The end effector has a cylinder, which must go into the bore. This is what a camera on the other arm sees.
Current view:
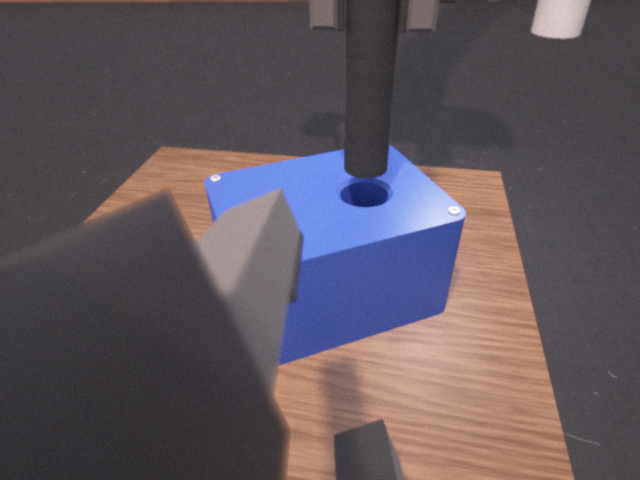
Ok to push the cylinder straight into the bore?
Yes. It's lined up and straight, so push it straight in.

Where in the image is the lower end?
(365, 167)

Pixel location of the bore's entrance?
(364, 191)

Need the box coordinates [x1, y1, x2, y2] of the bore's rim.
[339, 179, 388, 204]

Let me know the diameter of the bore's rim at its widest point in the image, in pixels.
49 px

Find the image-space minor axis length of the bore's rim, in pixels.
26 px

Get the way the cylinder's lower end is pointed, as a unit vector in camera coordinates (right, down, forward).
[0.02, 0.79, 0.61]

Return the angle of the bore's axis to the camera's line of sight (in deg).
58.4°

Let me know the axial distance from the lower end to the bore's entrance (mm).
12 mm

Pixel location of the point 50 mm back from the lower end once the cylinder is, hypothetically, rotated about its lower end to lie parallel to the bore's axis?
(371, 47)

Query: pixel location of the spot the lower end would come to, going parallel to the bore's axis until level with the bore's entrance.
(364, 191)

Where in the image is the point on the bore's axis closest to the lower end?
(365, 167)

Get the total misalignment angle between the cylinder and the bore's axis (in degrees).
0.0°
